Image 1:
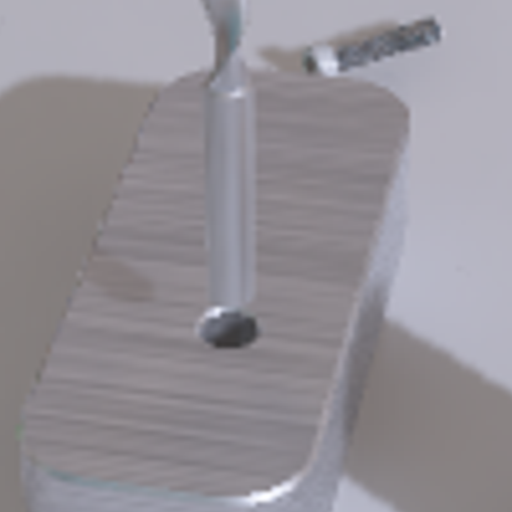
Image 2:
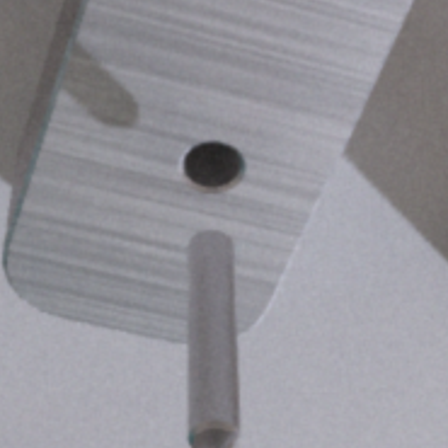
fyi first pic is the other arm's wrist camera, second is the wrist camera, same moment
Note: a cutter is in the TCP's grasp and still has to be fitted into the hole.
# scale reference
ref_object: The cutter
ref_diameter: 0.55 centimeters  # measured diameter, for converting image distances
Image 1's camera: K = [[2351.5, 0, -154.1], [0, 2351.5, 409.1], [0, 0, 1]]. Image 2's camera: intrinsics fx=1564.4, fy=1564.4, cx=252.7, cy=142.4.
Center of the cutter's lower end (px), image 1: [230, 298]
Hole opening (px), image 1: [229, 327]
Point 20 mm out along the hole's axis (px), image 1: [227, 195]
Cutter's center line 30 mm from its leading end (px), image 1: [227, 86]
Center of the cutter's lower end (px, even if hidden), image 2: [211, 244]
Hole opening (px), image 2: [212, 167]
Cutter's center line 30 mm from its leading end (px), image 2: [214, 436]
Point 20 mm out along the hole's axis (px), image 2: [214, 279]
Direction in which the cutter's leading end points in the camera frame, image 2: [-0.03, -0.60, 0.80]
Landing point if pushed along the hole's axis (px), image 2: [210, 198]
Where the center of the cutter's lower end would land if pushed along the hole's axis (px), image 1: [231, 353]

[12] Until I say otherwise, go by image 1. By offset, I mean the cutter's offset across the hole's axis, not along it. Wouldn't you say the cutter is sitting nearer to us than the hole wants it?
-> Yes

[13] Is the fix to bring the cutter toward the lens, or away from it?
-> Away from the lens, 4.8 mm.

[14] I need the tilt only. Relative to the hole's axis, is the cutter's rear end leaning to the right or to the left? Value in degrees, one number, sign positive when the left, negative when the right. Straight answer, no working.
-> 0

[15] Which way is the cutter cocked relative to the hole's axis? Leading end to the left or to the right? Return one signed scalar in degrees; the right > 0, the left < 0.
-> 0

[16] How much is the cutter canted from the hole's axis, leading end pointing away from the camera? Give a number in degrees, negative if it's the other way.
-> 0

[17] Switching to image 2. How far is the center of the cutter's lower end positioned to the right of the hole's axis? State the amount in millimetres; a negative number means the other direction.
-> -0.3
